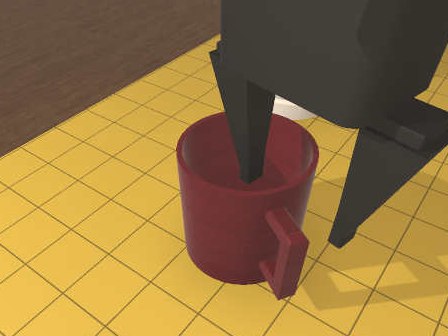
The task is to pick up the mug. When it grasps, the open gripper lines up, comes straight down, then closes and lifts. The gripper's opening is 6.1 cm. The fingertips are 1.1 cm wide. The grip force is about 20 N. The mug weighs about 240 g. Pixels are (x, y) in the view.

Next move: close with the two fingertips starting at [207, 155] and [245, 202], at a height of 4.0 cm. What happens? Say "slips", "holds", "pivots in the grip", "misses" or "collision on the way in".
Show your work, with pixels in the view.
Way in: clear.
The fingers overlap it by 4.6 cm from their tips.
Width at the pads: 0.3 cm
Once gripped, the pads press on it head-on.
Weight: about 240 g
Center of mass: [246, 211], 4.7 cm horizontally from the middle of where it's gripped
The pads can hold that.
Answer: holds
